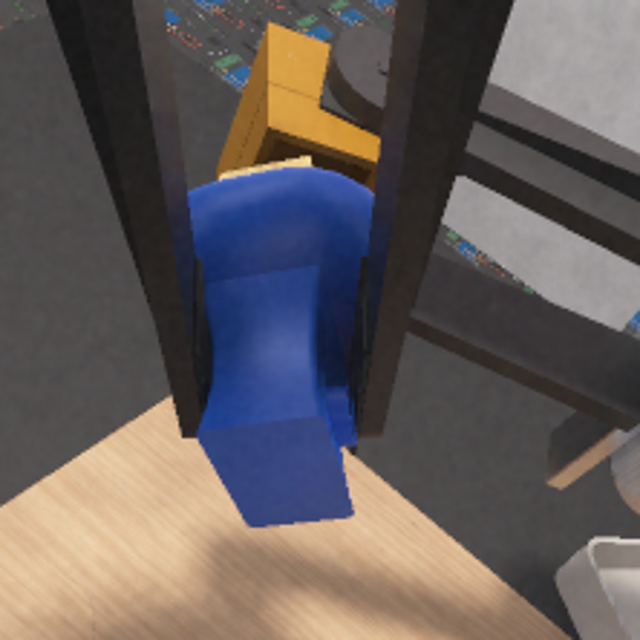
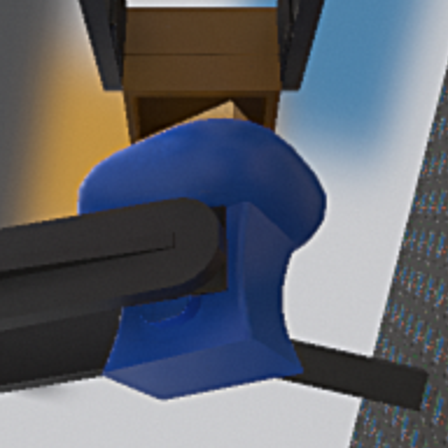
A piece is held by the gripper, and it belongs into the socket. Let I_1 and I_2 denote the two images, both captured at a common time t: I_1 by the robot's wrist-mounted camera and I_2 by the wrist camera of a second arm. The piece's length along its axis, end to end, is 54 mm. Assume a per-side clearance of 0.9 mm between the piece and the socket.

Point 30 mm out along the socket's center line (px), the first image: (298, 354)
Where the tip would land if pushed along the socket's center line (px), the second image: (201, 136)
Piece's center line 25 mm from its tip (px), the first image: (281, 333)

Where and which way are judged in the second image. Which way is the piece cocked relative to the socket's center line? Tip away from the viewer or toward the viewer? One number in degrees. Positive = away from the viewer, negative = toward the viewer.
0
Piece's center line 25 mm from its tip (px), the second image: (201, 239)

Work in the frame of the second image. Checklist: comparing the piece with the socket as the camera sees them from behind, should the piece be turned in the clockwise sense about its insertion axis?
Yes

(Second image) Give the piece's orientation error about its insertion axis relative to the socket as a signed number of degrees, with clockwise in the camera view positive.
-33°
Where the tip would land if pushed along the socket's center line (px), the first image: (280, 213)
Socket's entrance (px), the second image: (201, 127)
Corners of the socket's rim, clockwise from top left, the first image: (276, 143), (372, 174), (313, 279), (229, 256)

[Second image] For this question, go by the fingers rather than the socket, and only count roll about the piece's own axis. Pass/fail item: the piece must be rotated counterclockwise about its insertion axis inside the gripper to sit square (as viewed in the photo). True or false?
False

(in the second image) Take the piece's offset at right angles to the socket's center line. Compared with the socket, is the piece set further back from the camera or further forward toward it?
Further back

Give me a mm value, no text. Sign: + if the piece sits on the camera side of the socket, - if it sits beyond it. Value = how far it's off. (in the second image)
-3.2
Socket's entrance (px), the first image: (296, 217)
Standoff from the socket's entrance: 1.3 mm
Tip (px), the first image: (280, 218)
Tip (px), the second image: (201, 141)
